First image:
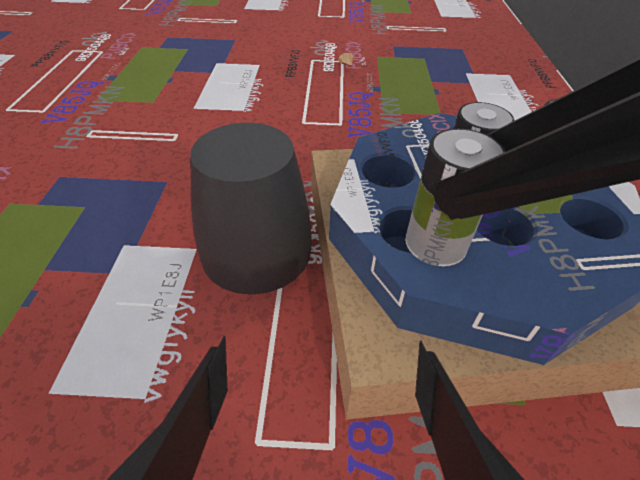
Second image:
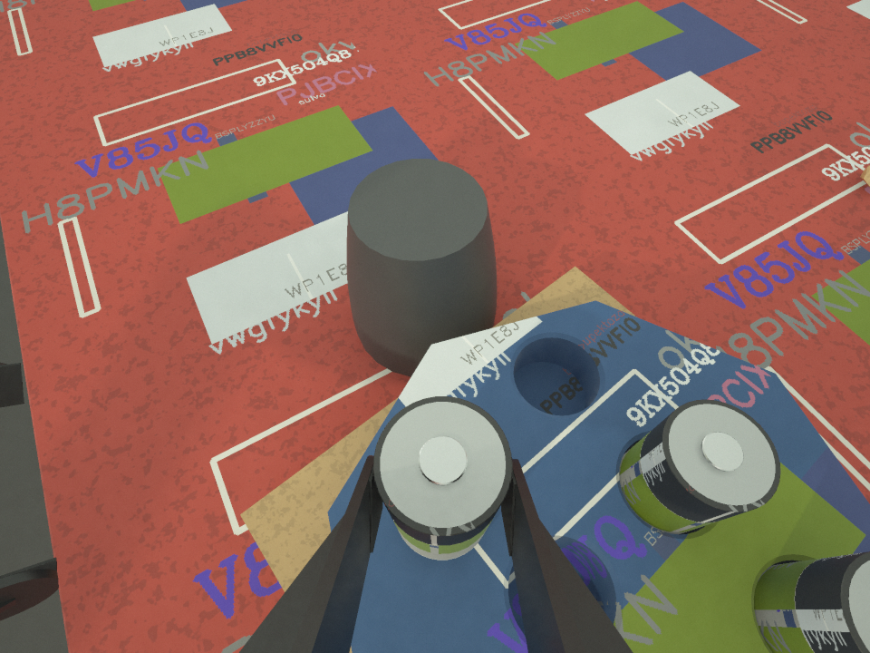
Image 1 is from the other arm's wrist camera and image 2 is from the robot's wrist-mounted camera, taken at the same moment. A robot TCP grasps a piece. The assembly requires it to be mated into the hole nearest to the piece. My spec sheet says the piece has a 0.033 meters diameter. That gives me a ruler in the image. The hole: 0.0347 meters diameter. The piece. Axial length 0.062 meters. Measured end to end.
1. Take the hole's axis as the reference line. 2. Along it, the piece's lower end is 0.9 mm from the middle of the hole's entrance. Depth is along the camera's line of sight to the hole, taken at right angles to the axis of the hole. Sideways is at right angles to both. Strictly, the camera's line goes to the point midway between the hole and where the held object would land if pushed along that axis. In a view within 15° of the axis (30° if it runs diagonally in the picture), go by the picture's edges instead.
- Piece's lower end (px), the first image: (435, 243)
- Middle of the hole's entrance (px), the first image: (410, 228)
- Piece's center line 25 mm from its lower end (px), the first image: (447, 209)
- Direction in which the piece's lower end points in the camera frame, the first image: [-0.03, 0.69, 0.72]
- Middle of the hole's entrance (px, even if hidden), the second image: (452, 460)
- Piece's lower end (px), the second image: (441, 507)
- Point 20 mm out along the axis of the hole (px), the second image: (453, 443)
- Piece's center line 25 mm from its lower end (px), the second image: (442, 492)
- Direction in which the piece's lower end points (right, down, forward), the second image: [0.00, 0.50, 0.87]
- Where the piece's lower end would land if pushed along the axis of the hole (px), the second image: (441, 508)
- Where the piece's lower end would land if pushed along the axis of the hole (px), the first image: (435, 244)
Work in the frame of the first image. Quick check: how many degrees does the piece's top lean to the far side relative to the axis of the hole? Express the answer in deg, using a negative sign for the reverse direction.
0
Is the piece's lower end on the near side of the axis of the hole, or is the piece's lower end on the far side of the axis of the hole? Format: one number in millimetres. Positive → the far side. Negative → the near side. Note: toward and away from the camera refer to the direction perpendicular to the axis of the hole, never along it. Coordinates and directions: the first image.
-7.3
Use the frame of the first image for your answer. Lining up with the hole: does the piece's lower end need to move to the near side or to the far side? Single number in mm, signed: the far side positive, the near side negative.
7.3
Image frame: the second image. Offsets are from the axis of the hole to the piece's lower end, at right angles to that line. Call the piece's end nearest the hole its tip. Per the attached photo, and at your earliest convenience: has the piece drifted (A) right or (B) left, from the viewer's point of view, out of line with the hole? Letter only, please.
B
